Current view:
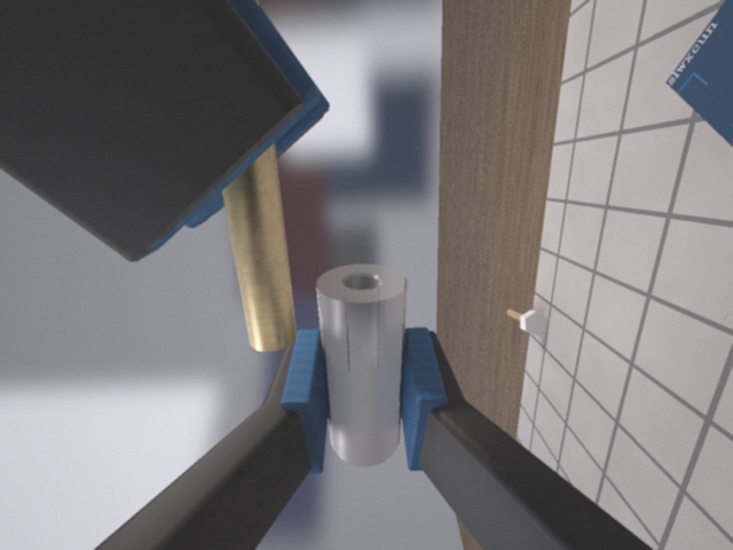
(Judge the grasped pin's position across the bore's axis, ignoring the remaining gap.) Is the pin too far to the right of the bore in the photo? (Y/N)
N
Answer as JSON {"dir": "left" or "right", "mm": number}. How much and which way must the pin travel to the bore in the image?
{"dir": "right", "mm": 15.2}
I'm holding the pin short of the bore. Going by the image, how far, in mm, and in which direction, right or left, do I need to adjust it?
15.2 mm, right
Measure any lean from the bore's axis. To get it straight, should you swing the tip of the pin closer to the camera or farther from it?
farther
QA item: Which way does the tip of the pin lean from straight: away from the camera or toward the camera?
The tip leans 2° toward the camera.
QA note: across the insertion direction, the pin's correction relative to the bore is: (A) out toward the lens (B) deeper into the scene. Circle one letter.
B
